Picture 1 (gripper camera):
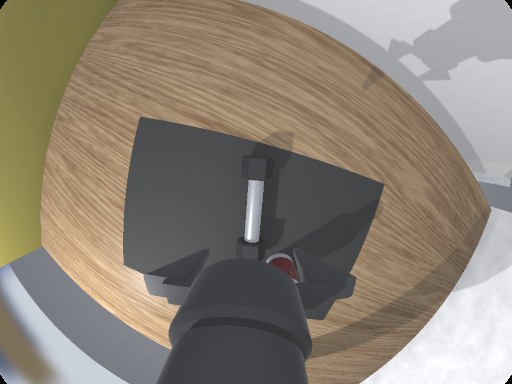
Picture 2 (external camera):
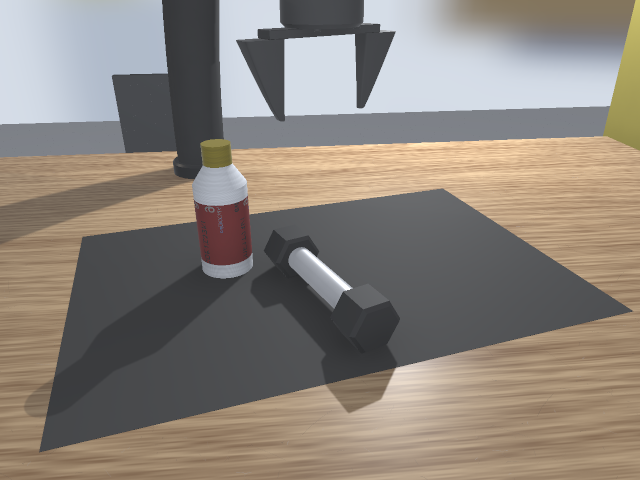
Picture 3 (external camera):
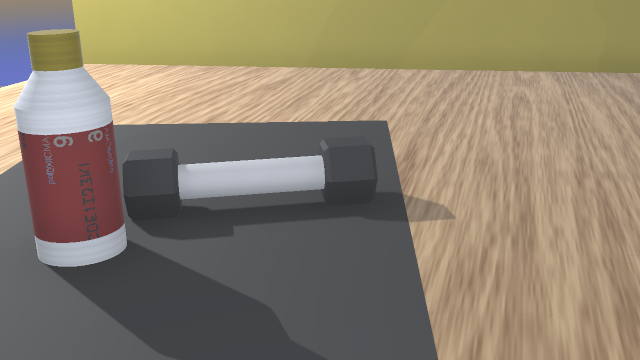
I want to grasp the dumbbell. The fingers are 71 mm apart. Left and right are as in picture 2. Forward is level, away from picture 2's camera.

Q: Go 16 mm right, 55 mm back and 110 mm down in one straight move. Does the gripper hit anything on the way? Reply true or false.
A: false
